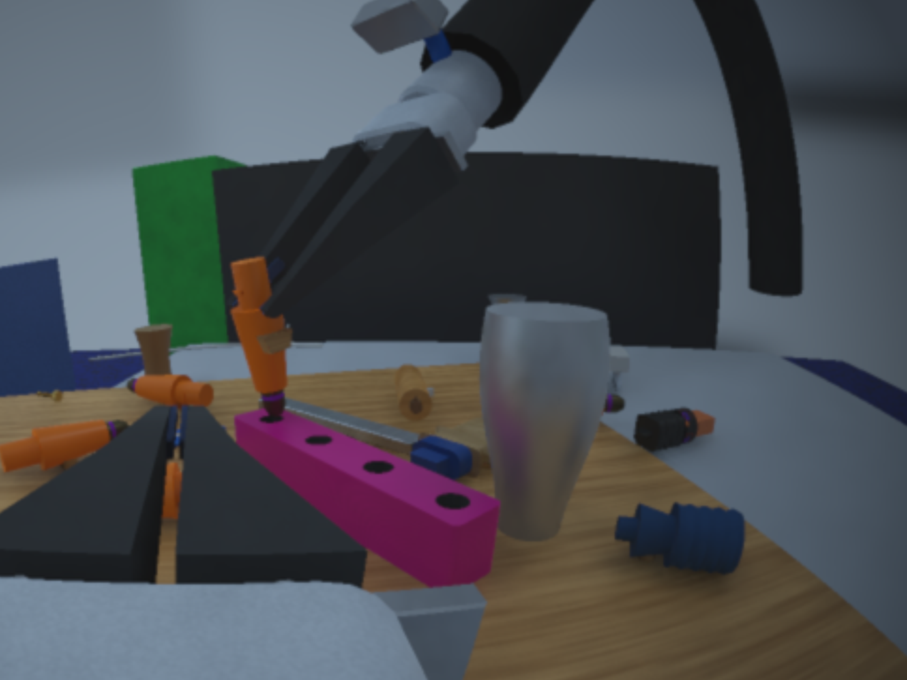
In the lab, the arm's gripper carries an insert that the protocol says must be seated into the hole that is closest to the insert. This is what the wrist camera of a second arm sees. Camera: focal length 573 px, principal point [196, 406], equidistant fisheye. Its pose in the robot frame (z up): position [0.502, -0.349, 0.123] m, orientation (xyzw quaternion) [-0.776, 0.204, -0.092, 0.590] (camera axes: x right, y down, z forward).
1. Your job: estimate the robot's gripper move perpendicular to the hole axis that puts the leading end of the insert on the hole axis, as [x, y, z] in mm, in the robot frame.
[-1.5, 2.4, 0.0]
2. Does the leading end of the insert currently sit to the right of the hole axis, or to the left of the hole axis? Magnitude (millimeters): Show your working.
Tip at [276, 414], hole at [271, 418]
Gap along the axis ≈ 2.8 mm
Pushed straight in, it lands at [276, 419]
Its miss has a component of 4.9 px to the right
Scale that way ≈ 1.95 px/mm
Offset = 4.9 / 1.95 = 2.5 mm
Final answer: 2.5 mm right
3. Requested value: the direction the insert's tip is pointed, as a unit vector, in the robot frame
[0.12, -0.01, -0.99]
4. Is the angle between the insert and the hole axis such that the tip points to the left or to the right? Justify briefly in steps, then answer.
Tip at [276, 414]
50 mm back along its center line: [258, 318]
If it were straight, that would be at [269, 316]
The difference has a component of 10.9 px to the left
At about 2.06 px/mm, that's 10.9 / 2.06 = 5.3 mm
Its tail end leans asin(5.3 / 50) = 6° that way, so its tip points to the right
Final answer: Right
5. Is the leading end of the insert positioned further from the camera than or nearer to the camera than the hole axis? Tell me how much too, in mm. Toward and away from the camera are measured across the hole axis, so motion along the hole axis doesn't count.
Unclear from this view: somewhere between 11.0 mm nearer and 2.0 mm further. A closer look or another angle would help.
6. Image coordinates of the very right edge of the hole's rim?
[284, 418]
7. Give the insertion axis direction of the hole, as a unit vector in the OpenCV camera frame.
[0.10, 0.95, 0.29]
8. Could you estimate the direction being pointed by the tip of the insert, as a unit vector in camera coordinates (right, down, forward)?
[0.21, 0.92, 0.32]
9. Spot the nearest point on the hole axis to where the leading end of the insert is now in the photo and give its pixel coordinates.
[271, 413]
